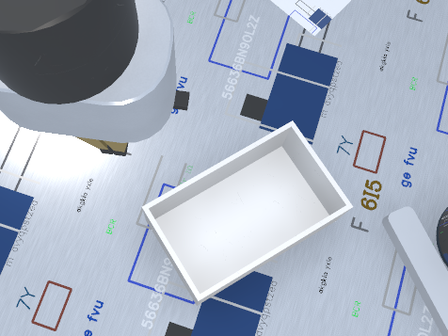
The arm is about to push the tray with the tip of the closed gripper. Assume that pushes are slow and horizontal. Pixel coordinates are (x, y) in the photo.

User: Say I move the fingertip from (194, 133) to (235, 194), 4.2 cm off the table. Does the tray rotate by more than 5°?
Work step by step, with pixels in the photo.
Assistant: In the photo, it goes mostly down.
The center of mass is at (243, 215). Projected to the push's height, it's at (246, 208).
The push's line passes through the center of mass.
Pushing down, through the center of mass, slides it with almost no turn.
Answer: No.
